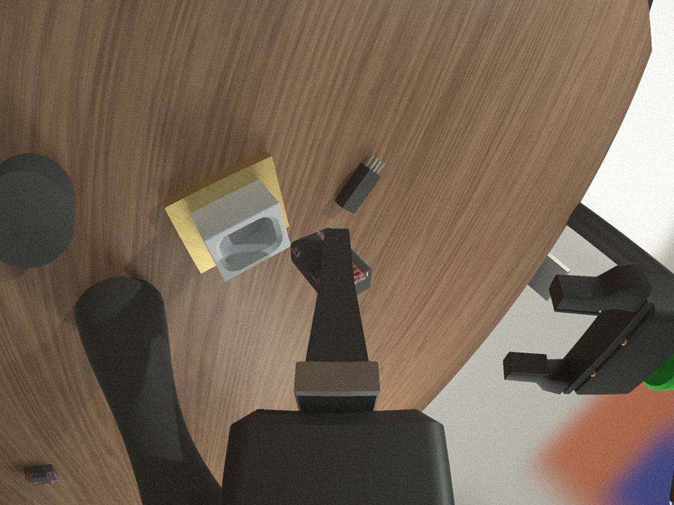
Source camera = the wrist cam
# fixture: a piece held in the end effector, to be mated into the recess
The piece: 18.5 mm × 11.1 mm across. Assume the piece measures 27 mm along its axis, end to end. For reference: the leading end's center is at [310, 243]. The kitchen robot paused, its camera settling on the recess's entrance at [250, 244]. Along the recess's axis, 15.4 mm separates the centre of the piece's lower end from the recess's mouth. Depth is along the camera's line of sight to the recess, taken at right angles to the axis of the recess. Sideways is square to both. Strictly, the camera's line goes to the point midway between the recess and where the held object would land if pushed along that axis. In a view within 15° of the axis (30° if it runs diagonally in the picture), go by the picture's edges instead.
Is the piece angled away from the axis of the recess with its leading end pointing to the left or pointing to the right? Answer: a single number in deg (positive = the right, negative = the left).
0
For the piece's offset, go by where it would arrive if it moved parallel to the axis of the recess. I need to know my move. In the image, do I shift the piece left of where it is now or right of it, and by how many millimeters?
Left of it, 19.1 mm
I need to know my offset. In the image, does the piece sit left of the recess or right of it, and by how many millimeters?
Right of it, 19.1 mm
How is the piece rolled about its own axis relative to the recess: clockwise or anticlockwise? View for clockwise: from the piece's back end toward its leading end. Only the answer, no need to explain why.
clockwise
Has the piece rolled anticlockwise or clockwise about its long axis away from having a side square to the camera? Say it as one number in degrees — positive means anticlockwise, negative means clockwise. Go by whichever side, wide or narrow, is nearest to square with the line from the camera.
-29
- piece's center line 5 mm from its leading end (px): [317, 251]
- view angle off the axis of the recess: 45°
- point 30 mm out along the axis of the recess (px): [284, 293]
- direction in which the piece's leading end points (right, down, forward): [-0.56, -0.59, 0.58]
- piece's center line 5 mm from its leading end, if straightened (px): [317, 251]
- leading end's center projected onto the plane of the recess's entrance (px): [292, 222]
